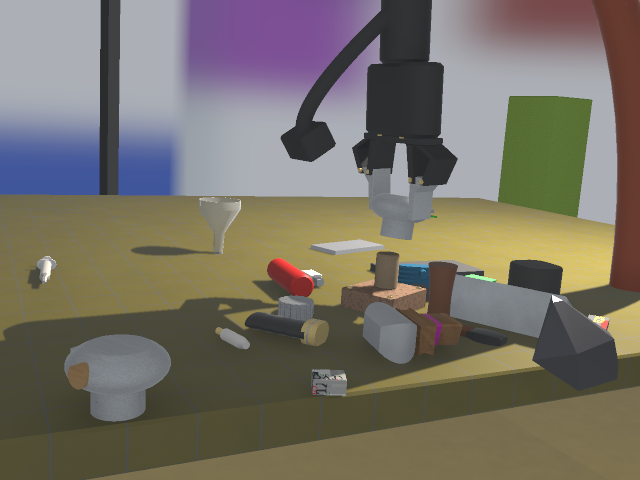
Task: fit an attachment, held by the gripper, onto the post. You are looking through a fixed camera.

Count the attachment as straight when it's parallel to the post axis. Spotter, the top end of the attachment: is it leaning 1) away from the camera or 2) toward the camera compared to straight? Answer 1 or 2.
1

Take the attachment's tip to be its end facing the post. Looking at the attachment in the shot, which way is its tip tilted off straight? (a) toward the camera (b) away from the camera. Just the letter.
a

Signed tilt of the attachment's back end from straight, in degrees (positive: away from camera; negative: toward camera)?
+5°

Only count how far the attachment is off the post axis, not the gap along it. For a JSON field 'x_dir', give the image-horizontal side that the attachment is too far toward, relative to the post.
right

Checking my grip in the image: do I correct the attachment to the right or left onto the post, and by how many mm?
Left, 5.7 mm

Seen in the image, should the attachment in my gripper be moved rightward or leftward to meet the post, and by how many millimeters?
Leftward, 5.7 mm

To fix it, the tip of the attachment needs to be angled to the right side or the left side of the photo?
It needs to be angled to the right side.

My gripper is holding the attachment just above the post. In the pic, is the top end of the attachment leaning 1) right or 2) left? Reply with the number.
1

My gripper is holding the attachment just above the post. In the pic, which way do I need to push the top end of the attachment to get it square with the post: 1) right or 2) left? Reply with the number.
2
